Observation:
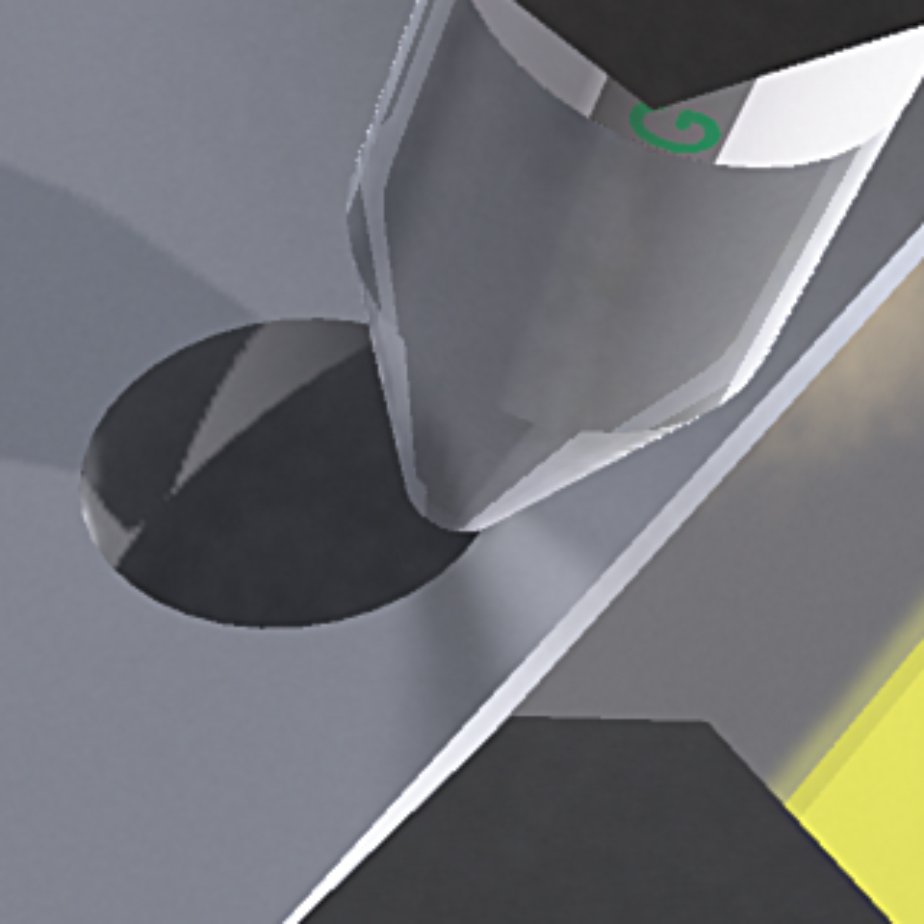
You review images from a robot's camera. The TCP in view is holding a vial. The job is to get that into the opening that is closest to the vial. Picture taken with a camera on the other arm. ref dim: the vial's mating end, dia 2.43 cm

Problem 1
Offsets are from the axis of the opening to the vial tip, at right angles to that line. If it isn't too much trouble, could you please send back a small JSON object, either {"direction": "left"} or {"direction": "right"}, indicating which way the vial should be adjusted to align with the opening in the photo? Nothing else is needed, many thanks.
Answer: {"direction": "left"}

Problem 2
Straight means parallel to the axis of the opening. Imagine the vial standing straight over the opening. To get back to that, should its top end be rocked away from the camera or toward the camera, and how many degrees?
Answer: Away from the camera, 8 degrees.

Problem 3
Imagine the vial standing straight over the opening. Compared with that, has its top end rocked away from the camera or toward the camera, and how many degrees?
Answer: Toward the camera, 8 degrees.

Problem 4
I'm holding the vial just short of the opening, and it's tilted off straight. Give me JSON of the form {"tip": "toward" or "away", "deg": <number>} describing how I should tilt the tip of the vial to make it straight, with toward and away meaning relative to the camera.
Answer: {"tip": "toward", "deg": 8}

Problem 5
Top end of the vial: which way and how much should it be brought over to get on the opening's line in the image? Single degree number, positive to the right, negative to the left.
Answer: -19°

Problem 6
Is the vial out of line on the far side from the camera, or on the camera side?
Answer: On the camera side, 4.5 mm.
